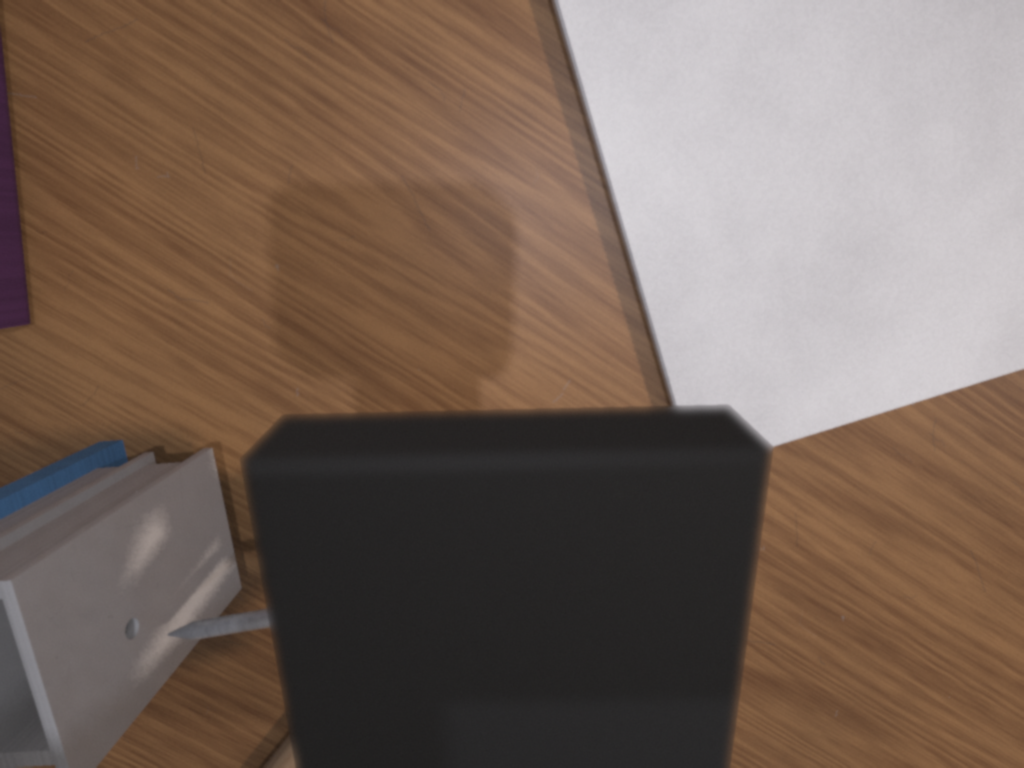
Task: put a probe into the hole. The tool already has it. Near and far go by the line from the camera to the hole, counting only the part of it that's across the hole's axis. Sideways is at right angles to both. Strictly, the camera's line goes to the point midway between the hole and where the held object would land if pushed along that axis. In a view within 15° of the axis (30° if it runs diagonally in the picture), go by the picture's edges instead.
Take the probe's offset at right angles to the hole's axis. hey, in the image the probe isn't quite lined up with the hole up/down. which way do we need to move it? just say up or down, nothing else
up

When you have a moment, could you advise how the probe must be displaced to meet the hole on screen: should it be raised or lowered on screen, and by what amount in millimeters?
Raised, 1.5 mm

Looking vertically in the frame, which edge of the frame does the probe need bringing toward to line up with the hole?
The top edge

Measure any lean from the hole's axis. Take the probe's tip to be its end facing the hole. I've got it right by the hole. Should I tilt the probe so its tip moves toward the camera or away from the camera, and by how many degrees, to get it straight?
Tip toward the camera, 3°

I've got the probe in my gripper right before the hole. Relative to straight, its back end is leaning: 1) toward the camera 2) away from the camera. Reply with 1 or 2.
1

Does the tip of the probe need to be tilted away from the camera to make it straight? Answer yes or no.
no

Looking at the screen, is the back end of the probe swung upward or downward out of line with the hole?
upward

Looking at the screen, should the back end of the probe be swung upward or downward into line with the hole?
downward

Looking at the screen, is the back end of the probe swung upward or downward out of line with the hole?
upward

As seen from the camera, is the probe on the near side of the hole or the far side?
far

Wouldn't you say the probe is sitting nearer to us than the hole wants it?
No

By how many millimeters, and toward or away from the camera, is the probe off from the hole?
4.5 mm away from the camera.
